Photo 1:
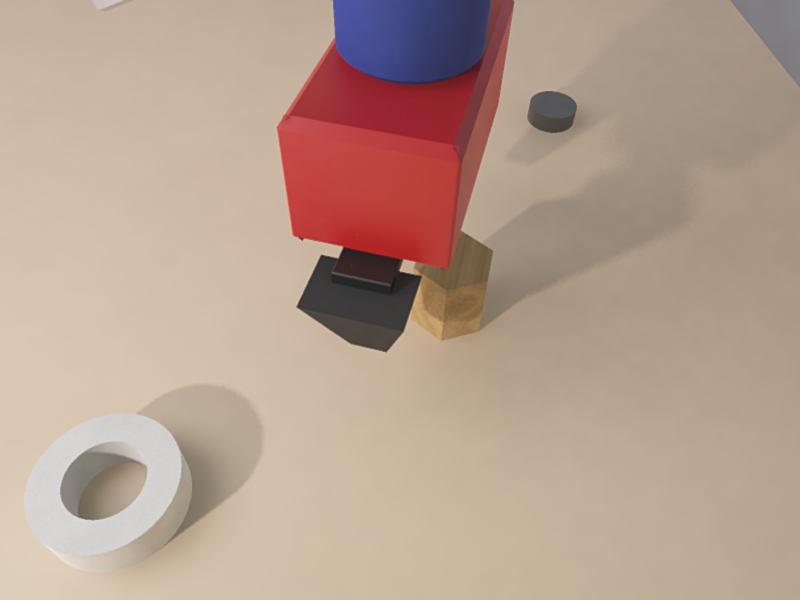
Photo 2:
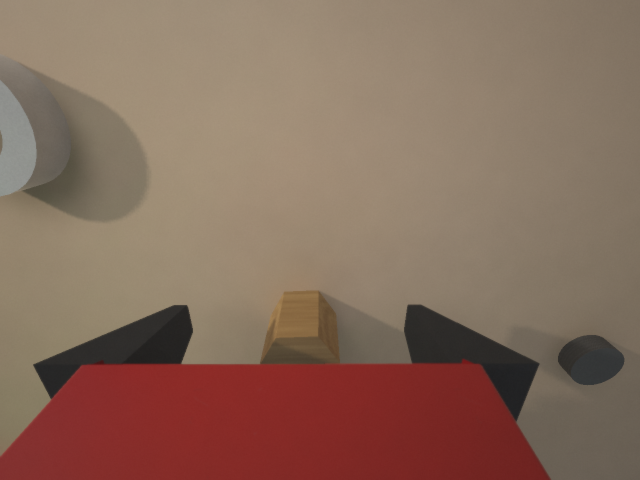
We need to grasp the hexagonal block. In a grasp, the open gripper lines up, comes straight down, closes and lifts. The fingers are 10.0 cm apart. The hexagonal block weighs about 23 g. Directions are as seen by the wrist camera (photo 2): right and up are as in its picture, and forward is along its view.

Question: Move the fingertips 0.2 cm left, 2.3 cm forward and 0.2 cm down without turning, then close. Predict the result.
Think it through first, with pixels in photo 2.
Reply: Open fingertips: (204, 311) and (389, 310)
Their height above the table: 1.3 cm
Way in: clear.
The fingers overlap it by 2.5 cm from their tips.
Width at the pads: 3.8 cm
Once gripped, the pads press on it head-on.
Weight: about 23 g
Center of mass: (301, 337), 1.3 cm horizontally from the middle of where it's gripped
The pads can hold that.
Answer: It's held firmly, and lifts cleanly.

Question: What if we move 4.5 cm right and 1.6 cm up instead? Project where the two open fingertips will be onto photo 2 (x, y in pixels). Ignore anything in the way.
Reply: (287, 284) and (502, 283)

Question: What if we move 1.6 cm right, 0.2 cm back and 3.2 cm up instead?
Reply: (224, 248) and (442, 248)

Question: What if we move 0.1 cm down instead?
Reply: (190, 320) and (405, 319)

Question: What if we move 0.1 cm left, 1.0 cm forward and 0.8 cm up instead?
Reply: (196, 297) and (397, 296)
